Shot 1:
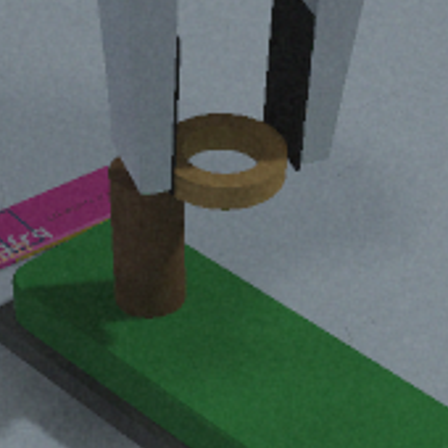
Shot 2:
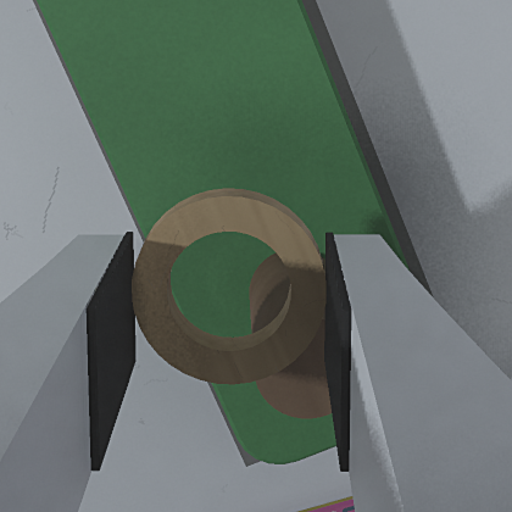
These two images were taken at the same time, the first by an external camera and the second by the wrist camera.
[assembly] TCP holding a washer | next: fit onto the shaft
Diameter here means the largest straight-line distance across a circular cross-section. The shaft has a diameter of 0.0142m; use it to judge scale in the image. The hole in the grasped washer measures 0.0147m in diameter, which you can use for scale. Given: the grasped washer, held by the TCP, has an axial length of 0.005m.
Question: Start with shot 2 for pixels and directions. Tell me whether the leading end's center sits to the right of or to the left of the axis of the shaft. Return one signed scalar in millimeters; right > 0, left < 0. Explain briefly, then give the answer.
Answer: Leading end at [230, 280], shaft at [308, 368]
Gap along the axis ≈ 5.0 mm
Pushed straight on, it lands at [230, 267]
Its miss has a component of 66.8 px left
Scale that way ≈ 7.76 px/mm
Offset = 66.8 / 7.76 = 8.6 mm
Answer: -8.6

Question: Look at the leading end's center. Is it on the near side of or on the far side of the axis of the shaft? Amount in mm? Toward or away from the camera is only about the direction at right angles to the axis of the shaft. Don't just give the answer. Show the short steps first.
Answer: Shot 2: leading end at [230, 280], shaft at [308, 368]
Shot 1: leading end at [222, 173], shaft at [145, 169]
Let g be the gap along the axis, d the offset away from shot 2's camera, and s the offset to the right in shot 2
s ≈ -8.6 mm
In shot 2 it looks -12.2 mm out along the axis: 0.4 g + 0.91 d + 0.07 s = -12.2
In shot 1 it looks -1.3 mm out along the axis: 0.84 g + 0.49 d - 0.22 s = -1.3
Solving: g = 4.9 mm, d = -14.9 mm
Answer: Near side, 14.9 mm

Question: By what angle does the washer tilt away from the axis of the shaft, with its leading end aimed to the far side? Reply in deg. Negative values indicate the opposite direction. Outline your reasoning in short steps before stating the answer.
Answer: If it were straight, the washer would be seen about 19° from end-on
It's seen about 16° from end-on
Its rear end leans 19 - 16 = 3° to the near side, so its leading end points to the far side
Answer: +3
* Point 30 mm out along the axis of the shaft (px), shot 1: [140, 22]
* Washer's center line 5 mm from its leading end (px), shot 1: [223, 149]
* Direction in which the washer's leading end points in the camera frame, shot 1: [0.00, 0.68, 0.74]
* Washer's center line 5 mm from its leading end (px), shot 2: [228, 291]
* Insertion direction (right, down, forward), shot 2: [-0.03, -0.24, 0.97]
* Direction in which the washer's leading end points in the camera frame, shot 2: [0.01, -0.18, 0.98]
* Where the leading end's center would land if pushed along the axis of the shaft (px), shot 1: [222, 196]
